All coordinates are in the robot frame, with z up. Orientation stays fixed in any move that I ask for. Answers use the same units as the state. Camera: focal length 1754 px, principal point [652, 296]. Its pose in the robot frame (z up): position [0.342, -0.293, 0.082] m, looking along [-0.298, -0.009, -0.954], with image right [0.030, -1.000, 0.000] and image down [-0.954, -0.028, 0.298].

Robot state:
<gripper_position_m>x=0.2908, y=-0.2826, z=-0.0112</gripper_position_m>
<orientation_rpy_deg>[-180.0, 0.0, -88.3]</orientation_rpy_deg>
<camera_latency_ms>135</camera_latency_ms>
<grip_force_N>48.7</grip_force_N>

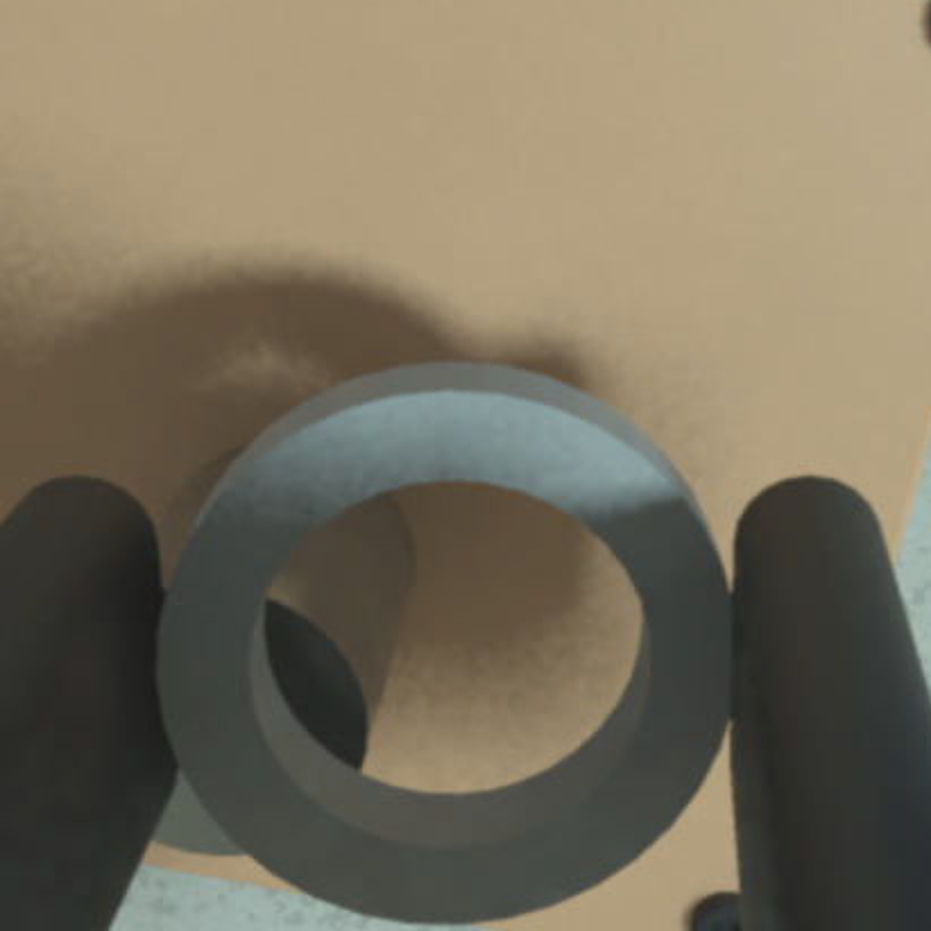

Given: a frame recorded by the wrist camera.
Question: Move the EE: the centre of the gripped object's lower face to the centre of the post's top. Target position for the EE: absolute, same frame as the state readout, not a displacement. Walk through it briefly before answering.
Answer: Now at x=0.2908, y=-0.2826, z=-0.0112
Move by x=-0.0086, y=0.0154, z=-0.0020
x: 0.2908 - 0.0086 = 0.2822
y: -0.2826 + 0.0154 = -0.2672
z: -0.0112 - 0.0020 = -0.0132
Answer: x=0.2822, y=-0.2672, z=-0.0132
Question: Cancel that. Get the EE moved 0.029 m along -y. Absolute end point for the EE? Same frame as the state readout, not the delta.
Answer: x=0.2908, y=-0.3116, z=-0.0112
